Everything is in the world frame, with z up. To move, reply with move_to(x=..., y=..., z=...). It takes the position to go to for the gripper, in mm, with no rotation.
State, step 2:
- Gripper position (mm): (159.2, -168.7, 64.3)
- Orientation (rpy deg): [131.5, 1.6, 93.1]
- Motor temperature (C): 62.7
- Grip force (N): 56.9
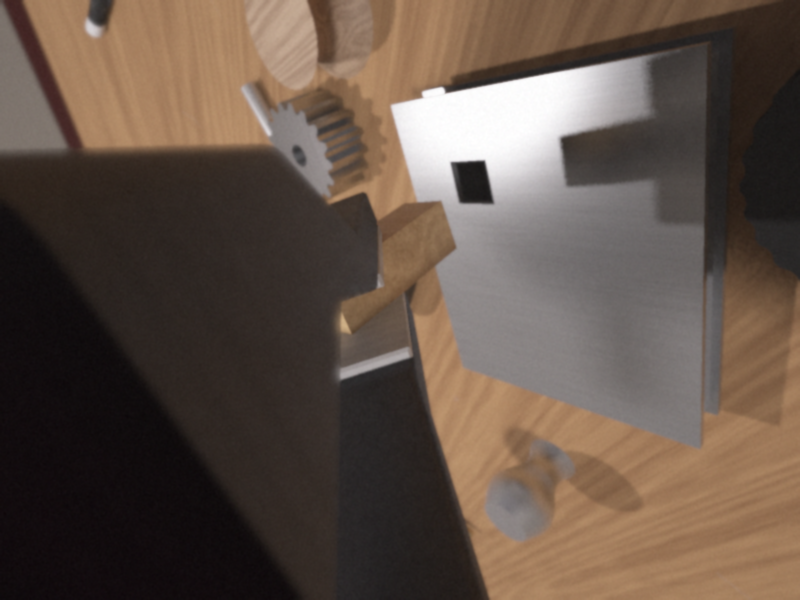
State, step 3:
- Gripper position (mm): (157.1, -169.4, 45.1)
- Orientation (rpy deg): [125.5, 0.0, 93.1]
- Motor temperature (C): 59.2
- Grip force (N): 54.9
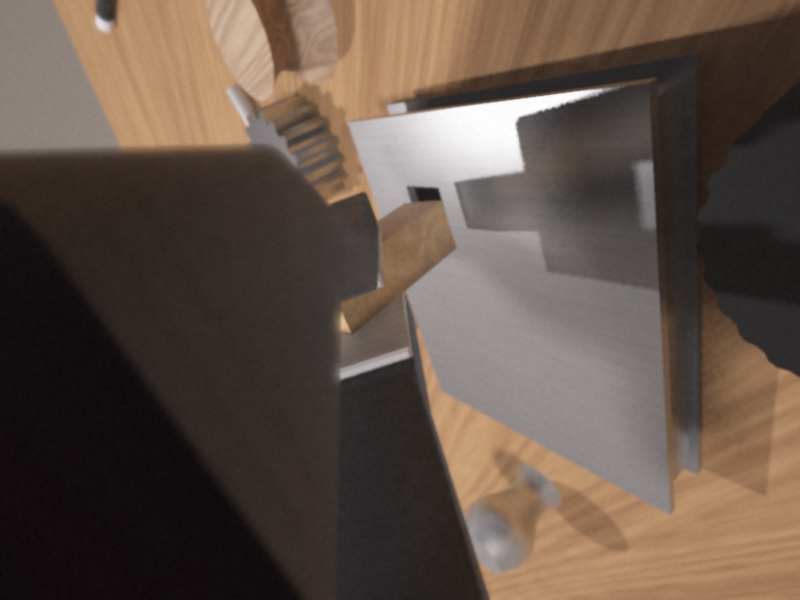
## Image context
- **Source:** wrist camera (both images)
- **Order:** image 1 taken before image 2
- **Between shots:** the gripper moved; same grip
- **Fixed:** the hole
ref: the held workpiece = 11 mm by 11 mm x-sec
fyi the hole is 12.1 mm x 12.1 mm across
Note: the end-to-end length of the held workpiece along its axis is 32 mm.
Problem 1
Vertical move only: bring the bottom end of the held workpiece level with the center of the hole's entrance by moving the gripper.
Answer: move_to(x=157.1, y=-169.4, z=36.7)

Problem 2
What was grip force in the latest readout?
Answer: 54.9 N

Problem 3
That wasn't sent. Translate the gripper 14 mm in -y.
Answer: move_to(x=157.1, y=-183.4, z=45.1)
